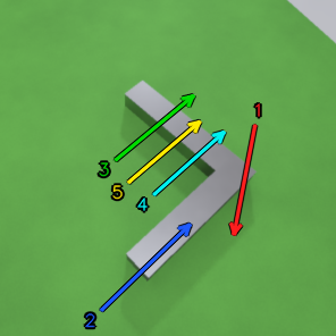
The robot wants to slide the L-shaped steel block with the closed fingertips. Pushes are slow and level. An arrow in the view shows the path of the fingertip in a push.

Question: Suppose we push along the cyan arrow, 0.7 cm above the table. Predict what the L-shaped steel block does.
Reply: It slides along with almost no turn.
